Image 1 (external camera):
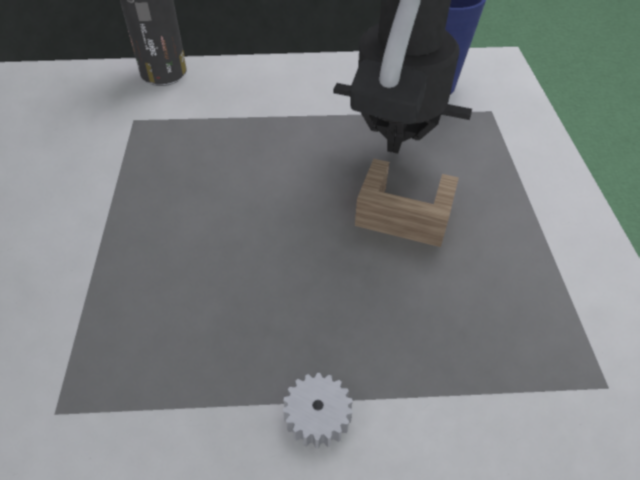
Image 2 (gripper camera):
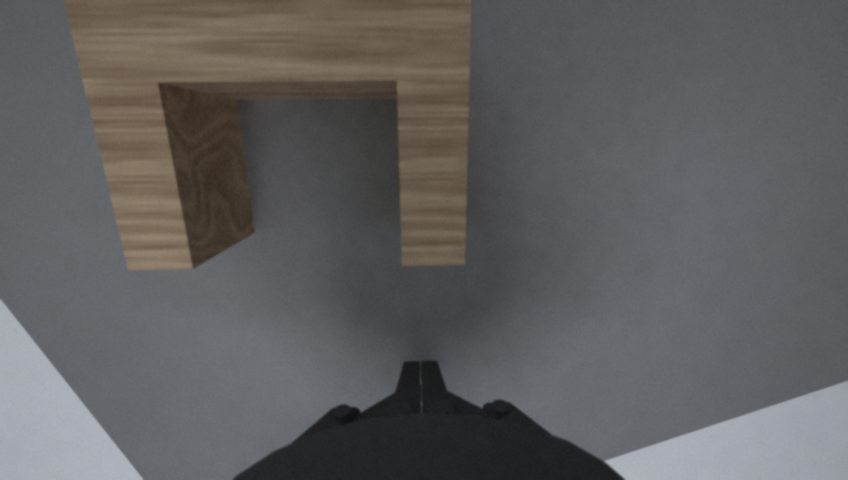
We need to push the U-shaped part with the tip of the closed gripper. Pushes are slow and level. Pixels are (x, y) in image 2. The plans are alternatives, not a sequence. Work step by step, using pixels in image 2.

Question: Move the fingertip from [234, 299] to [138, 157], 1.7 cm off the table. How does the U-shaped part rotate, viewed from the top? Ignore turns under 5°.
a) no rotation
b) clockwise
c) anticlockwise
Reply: Center of mass: [305, 119]
Looking along the push, its line passes 4.3 cm left of the center of mass.
Pushing on the left turns it clockwise.
Answer: b

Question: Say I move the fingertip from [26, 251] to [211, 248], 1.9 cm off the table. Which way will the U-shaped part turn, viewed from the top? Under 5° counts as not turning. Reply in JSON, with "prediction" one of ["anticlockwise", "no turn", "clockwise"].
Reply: Center of mass: [305, 119]
Looking along the push, its line passes 3.3 cm right of the center of mass.
Pushing on the right turns it counterclockwise.
Answer: {"prediction": "anticlockwise"}

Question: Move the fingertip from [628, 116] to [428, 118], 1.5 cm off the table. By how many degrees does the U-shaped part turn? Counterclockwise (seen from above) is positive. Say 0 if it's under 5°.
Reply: Center of mass: [305, 119]
The line of the push goes through the center of mass.
That leaves almost no lever to turn it.
Answer: 0

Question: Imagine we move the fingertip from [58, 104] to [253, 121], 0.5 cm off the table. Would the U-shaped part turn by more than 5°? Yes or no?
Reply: Center of mass: [305, 119]
Looking along the push, its line passes 0.2 cm right of the center of mass.
That leaves almost no lever to turn it.
Answer: No

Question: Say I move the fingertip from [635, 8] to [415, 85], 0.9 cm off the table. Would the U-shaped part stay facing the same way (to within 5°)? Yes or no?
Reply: Center of mass: [305, 119]
The line of the push goes through the center of mass.
That leaves almost no lever to turn it.
Answer: Yes
